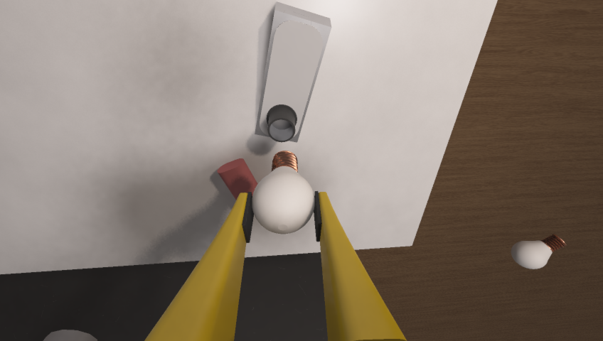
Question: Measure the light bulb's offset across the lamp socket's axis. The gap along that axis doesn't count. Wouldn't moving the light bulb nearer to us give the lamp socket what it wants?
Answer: Yes
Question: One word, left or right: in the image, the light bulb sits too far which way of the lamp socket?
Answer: right
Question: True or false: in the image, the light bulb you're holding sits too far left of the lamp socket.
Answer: False
